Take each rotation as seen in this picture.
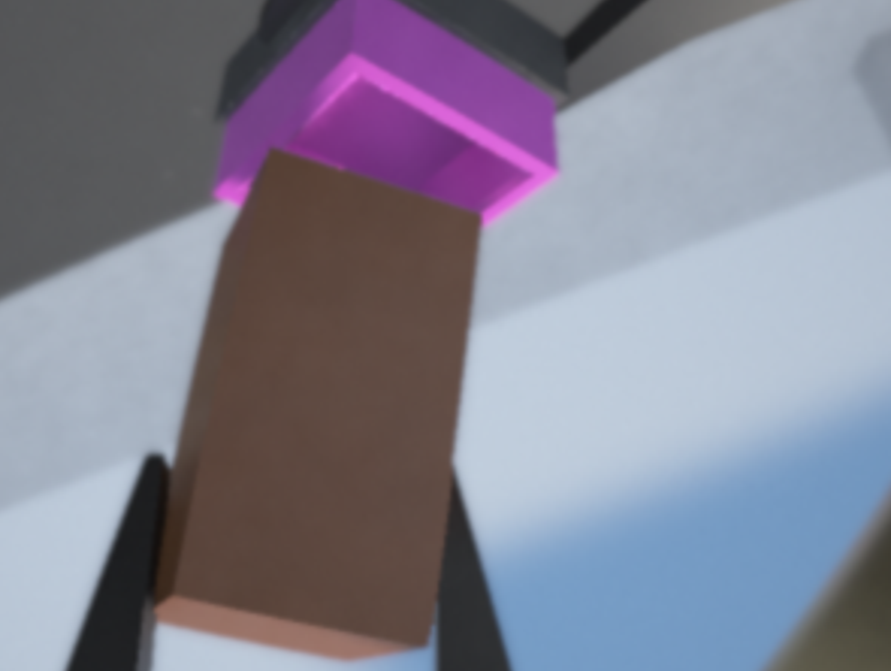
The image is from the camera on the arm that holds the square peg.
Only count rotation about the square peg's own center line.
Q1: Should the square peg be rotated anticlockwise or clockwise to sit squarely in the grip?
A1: Anticlockwise

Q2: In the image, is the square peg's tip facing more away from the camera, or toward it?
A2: Away

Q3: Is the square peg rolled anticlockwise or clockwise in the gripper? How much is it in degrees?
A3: Clockwise, 20°
